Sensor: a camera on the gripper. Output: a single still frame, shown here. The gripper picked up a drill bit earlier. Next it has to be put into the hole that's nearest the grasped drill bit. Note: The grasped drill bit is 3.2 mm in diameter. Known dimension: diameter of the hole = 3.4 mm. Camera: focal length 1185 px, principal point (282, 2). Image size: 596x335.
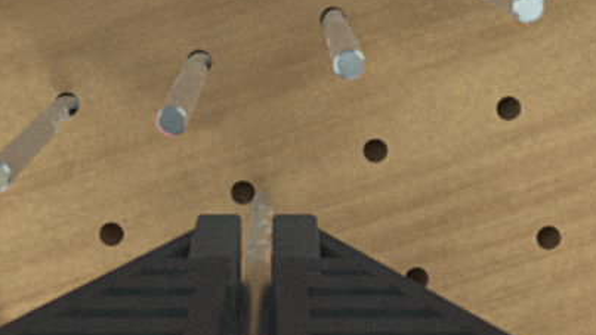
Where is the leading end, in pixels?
(262, 202)
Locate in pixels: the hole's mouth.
(242, 192)
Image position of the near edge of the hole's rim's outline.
(244, 180)
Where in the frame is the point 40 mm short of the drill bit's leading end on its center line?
(255, 305)
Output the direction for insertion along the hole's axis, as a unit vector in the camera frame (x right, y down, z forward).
[0.00, -0.10, 0.99]
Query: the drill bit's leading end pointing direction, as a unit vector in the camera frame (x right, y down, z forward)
[0.00, -0.10, 0.99]
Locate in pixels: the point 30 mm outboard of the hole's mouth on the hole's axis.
(233, 262)
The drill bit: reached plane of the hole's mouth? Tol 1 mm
yes
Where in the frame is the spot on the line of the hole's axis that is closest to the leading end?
(242, 192)
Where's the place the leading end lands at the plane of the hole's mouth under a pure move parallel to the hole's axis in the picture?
(262, 201)
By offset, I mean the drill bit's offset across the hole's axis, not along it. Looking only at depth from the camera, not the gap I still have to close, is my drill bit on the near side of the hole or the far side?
It's on the far side.
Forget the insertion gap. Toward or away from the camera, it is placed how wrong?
Too far away from the camera
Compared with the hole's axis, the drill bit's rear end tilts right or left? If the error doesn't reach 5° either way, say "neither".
neither
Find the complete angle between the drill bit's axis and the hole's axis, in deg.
0°
